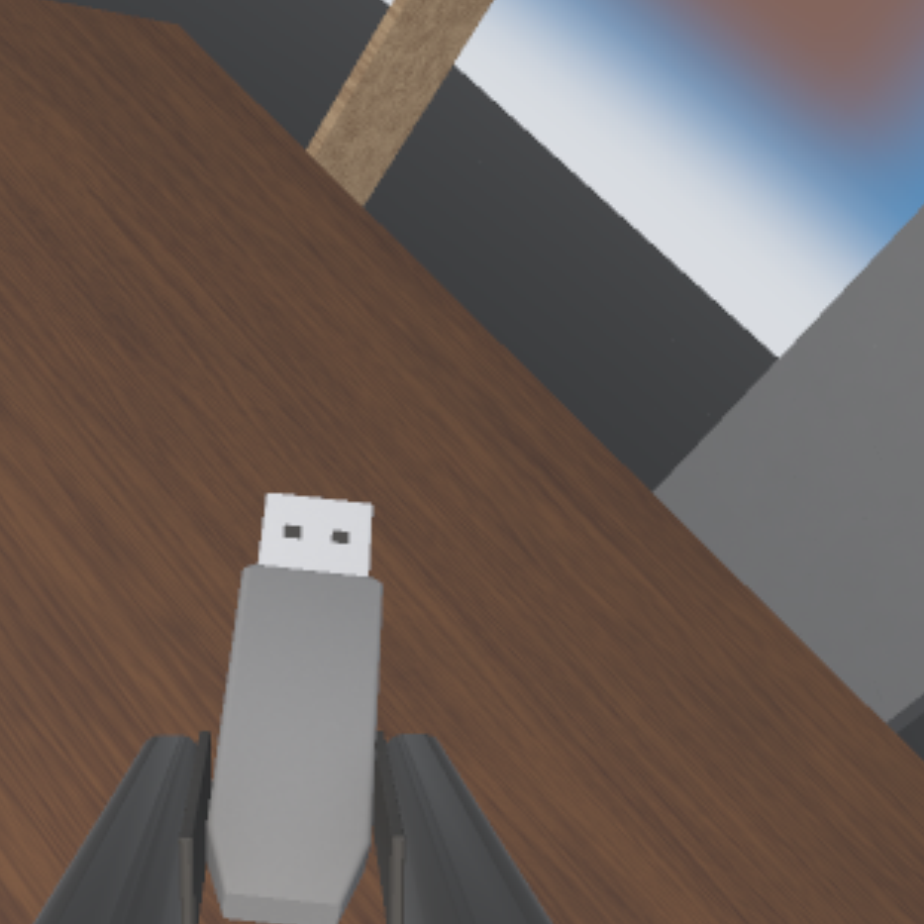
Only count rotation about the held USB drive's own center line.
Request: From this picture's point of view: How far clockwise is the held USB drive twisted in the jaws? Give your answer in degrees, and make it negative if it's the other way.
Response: +4

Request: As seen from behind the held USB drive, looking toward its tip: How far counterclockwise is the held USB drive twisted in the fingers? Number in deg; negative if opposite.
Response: -4
